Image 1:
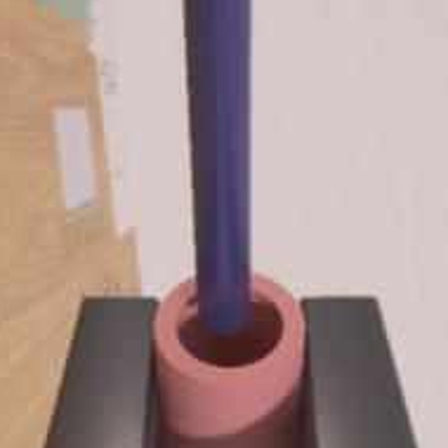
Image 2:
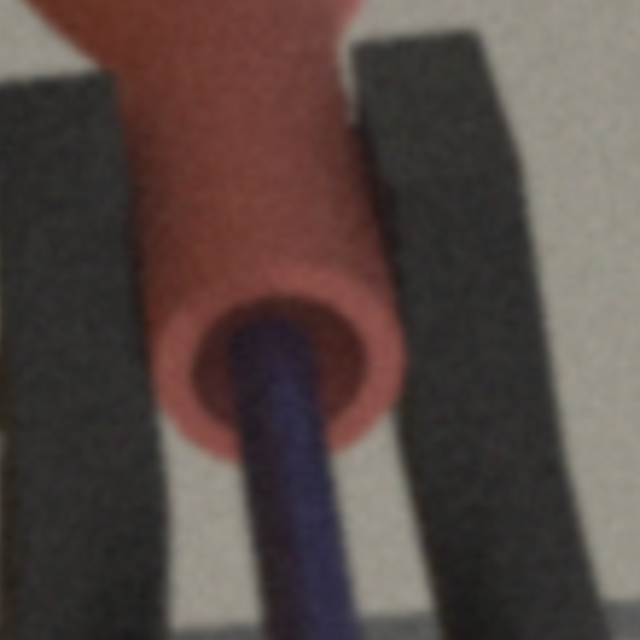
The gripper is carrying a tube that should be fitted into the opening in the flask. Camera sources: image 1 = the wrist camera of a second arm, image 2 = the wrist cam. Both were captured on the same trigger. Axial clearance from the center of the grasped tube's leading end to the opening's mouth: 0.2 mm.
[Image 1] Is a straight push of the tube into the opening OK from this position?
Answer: Yes. It's lined up and straight, so push it straight in.
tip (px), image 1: x=224, y=313
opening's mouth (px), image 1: x=229, y=325
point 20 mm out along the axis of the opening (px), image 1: x=229, y=175
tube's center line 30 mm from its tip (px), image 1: x=218, y=74
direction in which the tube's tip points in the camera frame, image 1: [0.02, 0.65, 0.76]
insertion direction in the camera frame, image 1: [0.02, 0.66, 0.76]
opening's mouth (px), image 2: x=279, y=369
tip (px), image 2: x=269, y=354
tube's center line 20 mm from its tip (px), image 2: x=303, y=577
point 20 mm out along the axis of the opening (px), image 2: x=317, y=590
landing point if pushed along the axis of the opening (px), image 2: x=268, y=352
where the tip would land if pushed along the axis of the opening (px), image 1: x=224, y=315
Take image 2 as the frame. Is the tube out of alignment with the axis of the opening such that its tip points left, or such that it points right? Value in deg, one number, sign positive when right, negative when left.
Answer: 1
